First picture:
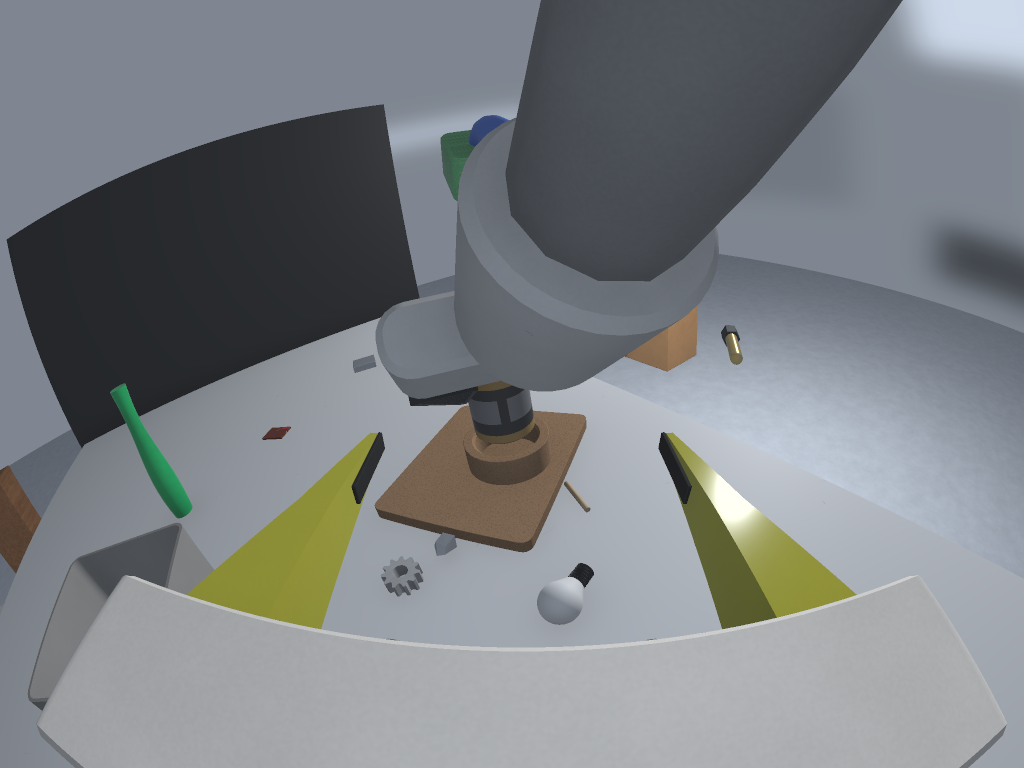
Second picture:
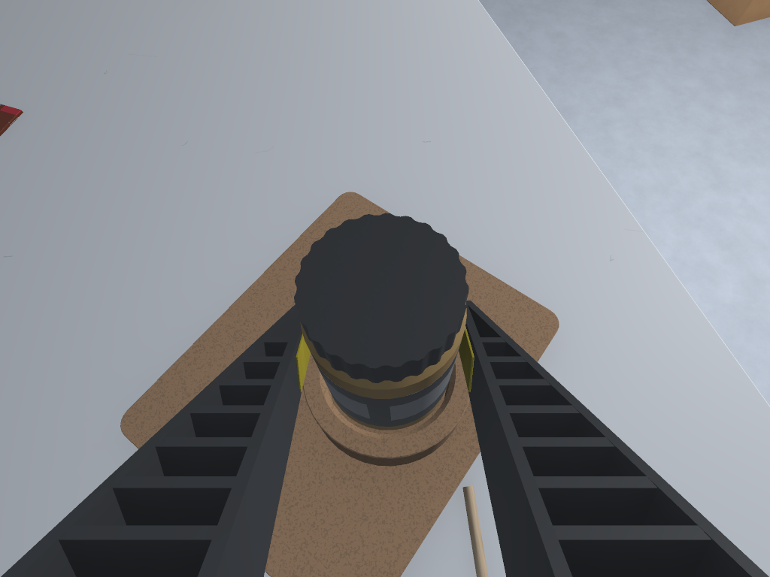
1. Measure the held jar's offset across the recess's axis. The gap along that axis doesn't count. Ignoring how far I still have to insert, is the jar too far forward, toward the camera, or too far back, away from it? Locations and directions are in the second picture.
It's too far forward.
